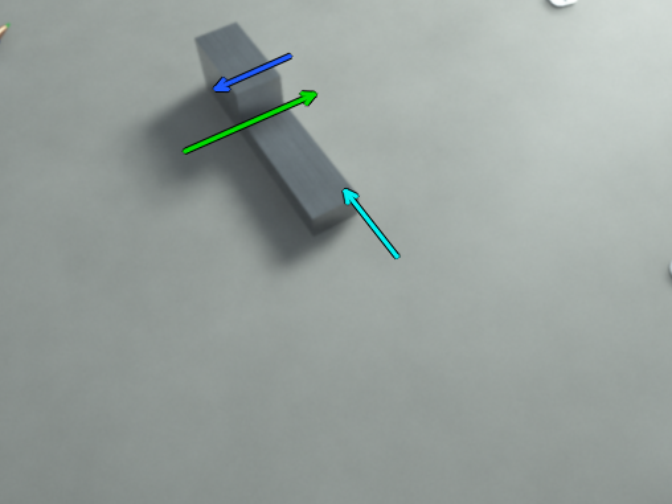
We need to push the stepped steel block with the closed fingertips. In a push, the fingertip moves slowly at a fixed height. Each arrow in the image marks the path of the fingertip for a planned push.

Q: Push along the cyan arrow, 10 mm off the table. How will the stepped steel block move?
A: It slides along with almost no turn.
